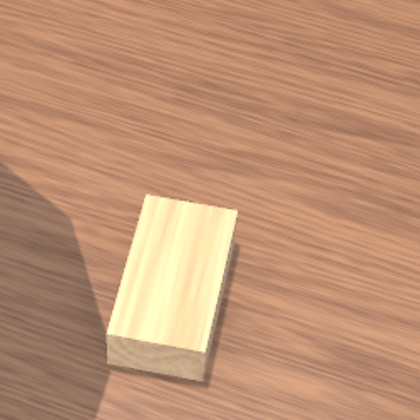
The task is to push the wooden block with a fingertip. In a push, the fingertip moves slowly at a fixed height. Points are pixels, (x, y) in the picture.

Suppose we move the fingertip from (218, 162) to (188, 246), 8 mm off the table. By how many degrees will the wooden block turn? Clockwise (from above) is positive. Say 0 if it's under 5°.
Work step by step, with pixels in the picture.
In the picture, it goes mostly down.
The center of mass is at (173, 285).
The push's line passes through the center of mass.
Pushing down, through the center of mass, slides it with almost no turn.
Answer: 0
